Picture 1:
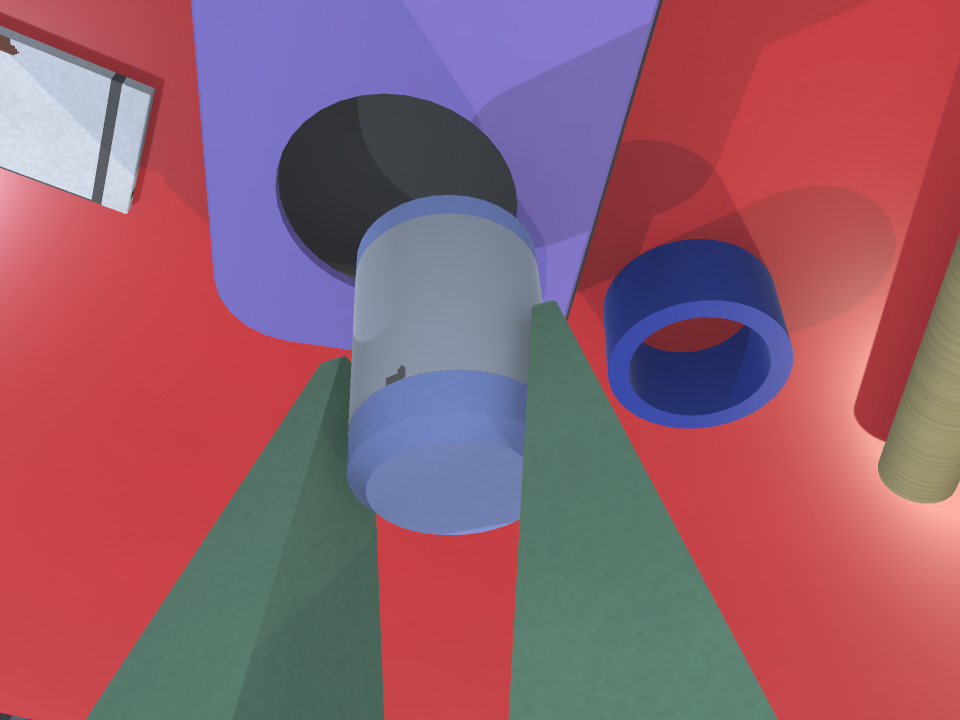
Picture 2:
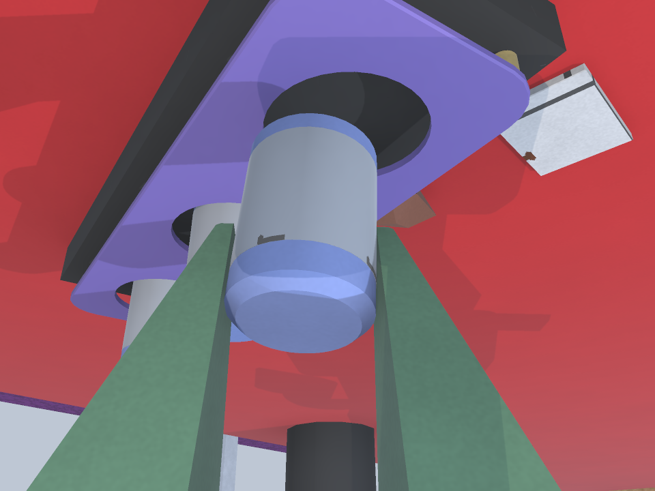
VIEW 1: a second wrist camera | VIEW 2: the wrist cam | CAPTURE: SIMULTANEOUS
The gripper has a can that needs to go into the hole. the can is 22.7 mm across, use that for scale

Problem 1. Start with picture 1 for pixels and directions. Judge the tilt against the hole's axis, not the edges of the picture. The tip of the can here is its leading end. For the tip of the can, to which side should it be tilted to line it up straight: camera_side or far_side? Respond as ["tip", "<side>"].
["tip", "far_side"]
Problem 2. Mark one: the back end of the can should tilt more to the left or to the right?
left
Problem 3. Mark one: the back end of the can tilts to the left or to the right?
right
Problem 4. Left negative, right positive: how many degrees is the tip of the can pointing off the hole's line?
-7°
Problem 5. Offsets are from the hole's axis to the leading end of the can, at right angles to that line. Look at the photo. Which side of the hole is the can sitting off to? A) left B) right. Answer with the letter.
B
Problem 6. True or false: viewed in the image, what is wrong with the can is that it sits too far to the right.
True
